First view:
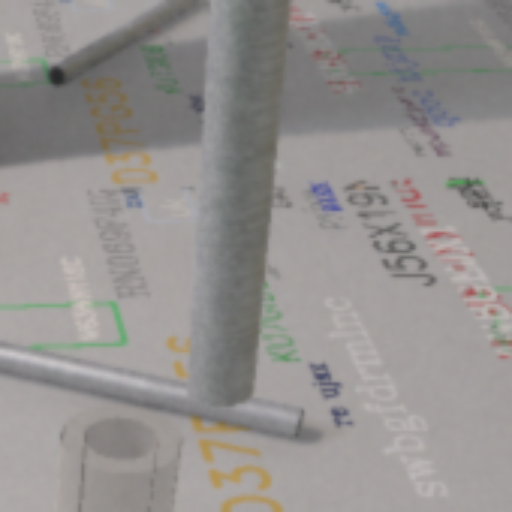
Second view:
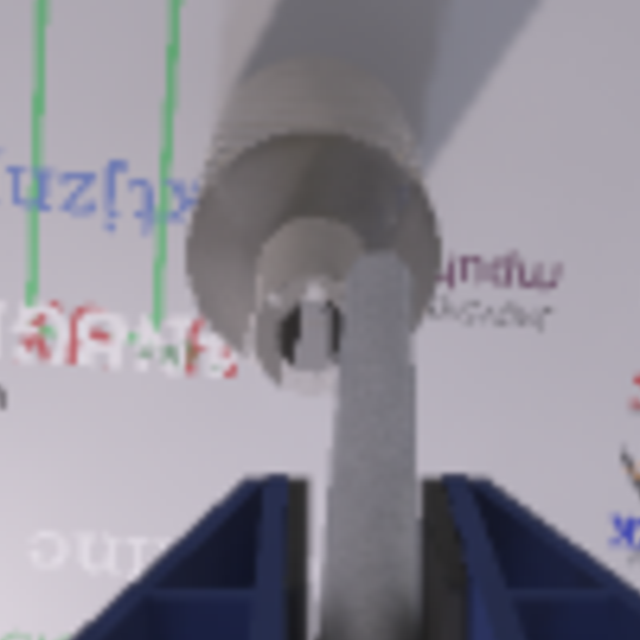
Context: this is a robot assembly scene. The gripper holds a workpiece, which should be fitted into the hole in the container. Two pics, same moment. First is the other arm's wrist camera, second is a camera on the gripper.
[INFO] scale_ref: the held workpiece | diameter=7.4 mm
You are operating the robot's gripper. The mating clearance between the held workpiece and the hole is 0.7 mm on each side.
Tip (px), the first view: (220, 389)
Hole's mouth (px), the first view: (121, 438)
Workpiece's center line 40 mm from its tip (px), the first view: (249, 13)
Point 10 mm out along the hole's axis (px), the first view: (128, 364)
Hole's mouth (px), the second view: (314, 336)
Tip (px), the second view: (379, 284)
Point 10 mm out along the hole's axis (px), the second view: (314, 361)
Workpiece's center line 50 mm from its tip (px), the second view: (373, 457)
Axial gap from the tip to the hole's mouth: 1.01 cm
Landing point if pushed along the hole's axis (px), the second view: (375, 262)
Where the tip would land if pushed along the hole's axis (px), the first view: (209, 465)
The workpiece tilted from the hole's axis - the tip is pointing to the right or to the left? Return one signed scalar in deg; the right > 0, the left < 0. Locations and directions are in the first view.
3.3
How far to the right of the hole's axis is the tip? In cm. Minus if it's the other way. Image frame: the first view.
1.07
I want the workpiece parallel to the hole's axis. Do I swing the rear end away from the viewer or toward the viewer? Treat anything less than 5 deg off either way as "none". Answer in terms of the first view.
none
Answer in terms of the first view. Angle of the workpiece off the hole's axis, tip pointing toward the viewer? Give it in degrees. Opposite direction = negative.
1.5
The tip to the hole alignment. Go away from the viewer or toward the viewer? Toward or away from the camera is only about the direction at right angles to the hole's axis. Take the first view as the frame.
Away
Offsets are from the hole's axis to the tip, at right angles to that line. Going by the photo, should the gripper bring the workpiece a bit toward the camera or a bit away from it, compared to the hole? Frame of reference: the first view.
A bit away from the camera, 3.8 mm.
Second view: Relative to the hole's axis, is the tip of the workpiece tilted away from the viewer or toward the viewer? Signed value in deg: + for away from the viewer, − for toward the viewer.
-2.5
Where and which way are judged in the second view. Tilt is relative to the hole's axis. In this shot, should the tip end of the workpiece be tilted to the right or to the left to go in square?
It should be tilted to the left.
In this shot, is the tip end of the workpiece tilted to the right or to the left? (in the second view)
It's tilted to the right.
